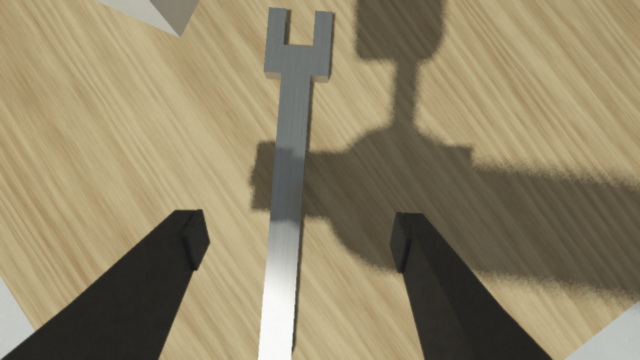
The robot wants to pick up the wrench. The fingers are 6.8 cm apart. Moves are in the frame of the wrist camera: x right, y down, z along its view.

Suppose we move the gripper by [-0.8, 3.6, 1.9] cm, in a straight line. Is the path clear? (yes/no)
yes
